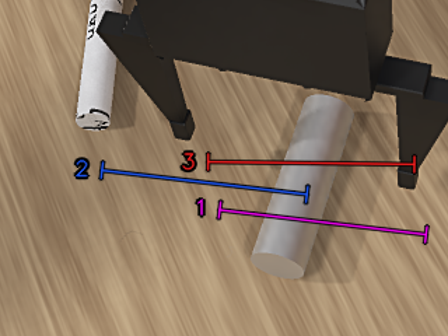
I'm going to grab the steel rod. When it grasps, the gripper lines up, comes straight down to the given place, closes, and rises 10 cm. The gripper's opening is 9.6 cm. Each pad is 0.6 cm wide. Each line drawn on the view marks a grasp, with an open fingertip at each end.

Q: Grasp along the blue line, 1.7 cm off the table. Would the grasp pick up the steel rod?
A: No.
